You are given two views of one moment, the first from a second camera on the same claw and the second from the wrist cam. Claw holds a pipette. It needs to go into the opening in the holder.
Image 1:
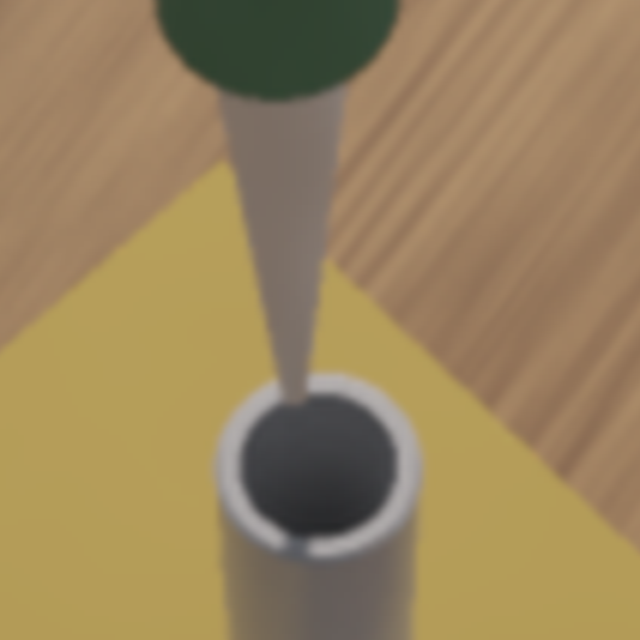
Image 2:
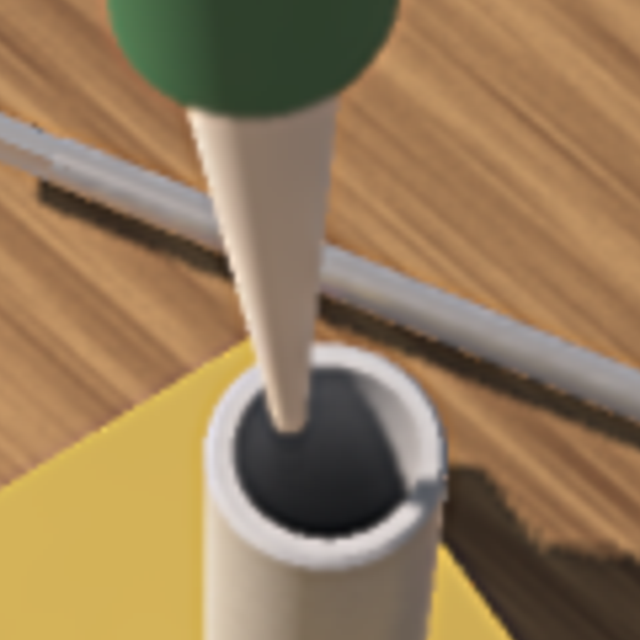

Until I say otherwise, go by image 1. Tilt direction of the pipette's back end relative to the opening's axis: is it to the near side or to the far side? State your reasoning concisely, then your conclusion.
If it were straight, the pipette would be seen about 24° from end-on
It's seen about 27° from end-on
Its back end leans 27 - 24 = 3° to the far side, so its tip points to the near side
Answer: far side
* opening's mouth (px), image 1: (318, 465)
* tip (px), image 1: (293, 394)
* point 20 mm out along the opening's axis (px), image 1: (317, 312)
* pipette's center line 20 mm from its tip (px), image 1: (286, 212)
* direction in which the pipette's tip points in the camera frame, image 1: [0.02, 0.35, 0.94]
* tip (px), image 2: (290, 418)
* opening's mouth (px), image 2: (326, 452)
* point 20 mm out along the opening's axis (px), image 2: (337, 265)
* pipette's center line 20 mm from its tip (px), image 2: (273, 223)
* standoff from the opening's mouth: 6.1 mm
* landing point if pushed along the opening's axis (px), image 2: (288, 471)
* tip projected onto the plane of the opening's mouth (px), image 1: (294, 438)
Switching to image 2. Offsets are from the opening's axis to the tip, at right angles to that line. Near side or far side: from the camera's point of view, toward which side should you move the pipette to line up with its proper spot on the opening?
Far side
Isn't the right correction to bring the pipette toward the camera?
No
